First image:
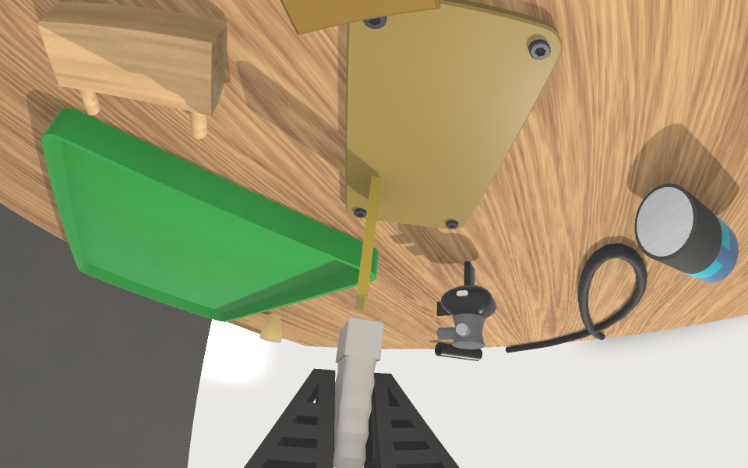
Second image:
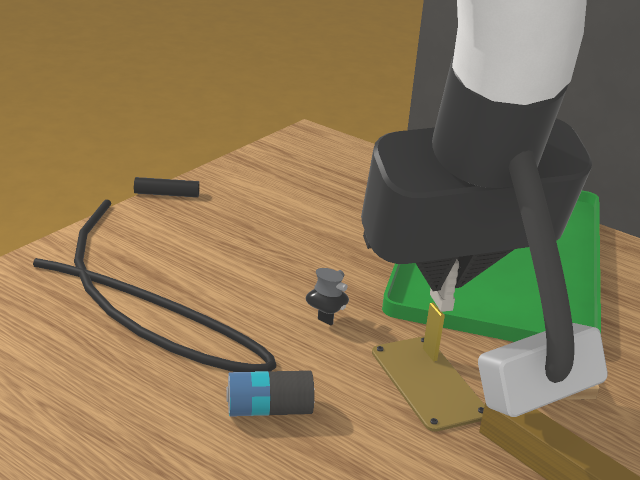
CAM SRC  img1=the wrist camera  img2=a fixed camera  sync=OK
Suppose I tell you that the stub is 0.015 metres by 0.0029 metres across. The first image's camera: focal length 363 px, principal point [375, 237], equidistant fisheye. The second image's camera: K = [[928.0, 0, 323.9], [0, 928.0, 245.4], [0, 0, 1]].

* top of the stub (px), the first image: [361, 304]
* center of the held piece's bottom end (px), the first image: [360, 327]
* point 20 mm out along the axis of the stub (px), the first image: [352, 377]
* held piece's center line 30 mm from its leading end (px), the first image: [345, 443]
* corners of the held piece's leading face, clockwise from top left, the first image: [349, 316], [384, 321], [368, 335], [339, 331]
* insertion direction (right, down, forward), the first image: [0.10, -0.89, 0.44]
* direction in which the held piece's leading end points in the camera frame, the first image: [0.11, -0.89, 0.44]
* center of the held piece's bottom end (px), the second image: [441, 302]
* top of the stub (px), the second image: [437, 308]
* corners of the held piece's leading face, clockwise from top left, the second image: [429, 294], [441, 293], [453, 310], [440, 311]
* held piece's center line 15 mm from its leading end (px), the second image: [444, 282]
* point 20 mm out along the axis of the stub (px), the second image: [441, 282]
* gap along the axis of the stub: 7.2 mm
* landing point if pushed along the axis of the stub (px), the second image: [439, 311]
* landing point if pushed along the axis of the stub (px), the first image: [363, 300]
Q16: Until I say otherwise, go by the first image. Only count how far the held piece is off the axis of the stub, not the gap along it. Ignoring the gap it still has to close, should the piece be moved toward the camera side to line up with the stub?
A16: No
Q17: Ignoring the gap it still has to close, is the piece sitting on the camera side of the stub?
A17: Yes
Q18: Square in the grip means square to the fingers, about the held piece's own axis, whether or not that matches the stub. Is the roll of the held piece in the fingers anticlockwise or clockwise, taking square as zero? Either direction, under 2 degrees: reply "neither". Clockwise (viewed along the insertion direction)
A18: neither
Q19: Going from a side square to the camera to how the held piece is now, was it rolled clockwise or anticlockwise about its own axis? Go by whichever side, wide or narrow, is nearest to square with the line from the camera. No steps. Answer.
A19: clockwise
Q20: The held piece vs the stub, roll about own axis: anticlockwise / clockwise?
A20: clockwise
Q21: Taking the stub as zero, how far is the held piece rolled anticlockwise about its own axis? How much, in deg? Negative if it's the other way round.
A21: -8
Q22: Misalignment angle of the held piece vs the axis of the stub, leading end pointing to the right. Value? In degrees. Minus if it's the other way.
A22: 0
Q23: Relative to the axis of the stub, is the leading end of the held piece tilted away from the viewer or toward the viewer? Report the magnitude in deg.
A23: 0 degrees
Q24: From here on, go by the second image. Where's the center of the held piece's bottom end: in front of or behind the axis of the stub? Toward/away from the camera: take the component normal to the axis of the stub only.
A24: in front
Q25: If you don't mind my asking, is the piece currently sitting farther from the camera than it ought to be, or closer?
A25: closer
